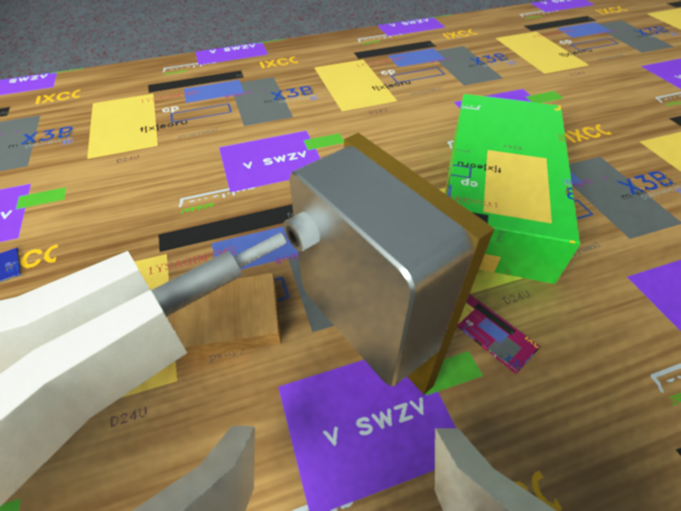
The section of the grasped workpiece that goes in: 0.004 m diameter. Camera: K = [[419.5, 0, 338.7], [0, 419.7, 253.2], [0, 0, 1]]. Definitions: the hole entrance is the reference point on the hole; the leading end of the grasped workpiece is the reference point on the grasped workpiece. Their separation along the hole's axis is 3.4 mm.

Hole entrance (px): (292, 236)
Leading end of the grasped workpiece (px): (284, 237)
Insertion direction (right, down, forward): [0.79, -0.46, 0.39]
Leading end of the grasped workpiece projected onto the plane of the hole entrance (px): (293, 232)

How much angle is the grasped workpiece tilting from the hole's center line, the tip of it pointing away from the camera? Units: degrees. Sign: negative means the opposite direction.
-0.1
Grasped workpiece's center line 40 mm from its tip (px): (165, 299)
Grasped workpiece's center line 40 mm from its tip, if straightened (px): (165, 300)

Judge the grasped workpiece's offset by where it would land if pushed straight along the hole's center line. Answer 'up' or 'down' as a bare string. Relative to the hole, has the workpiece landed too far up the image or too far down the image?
up

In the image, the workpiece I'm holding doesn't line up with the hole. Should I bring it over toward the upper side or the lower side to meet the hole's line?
lower
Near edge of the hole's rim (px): (294, 235)
